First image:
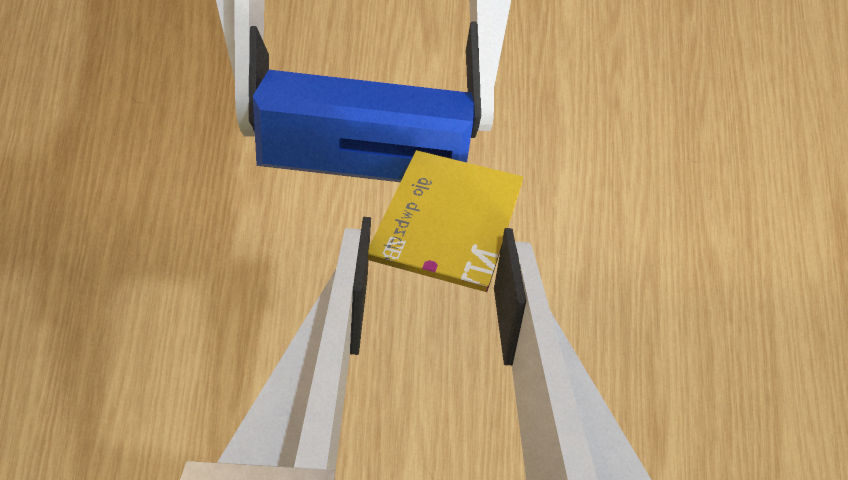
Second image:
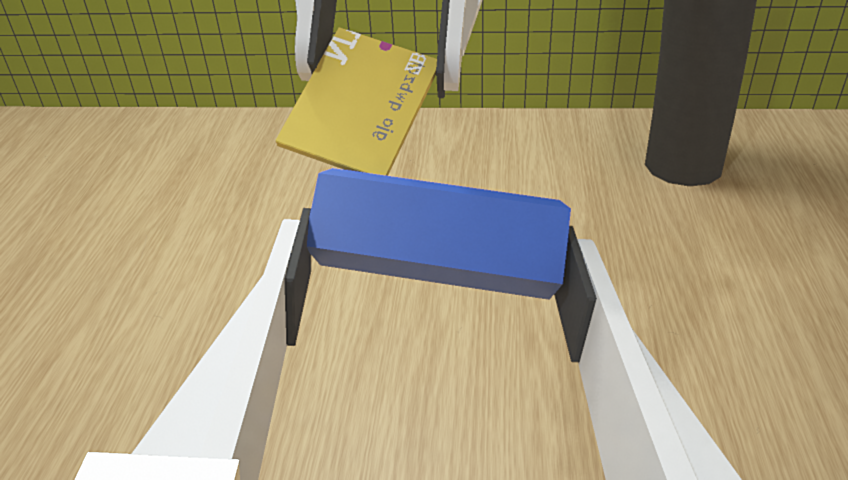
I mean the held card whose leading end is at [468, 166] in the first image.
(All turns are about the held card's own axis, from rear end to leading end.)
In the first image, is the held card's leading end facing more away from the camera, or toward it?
away
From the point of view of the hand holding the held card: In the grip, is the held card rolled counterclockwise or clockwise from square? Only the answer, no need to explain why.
counterclockwise
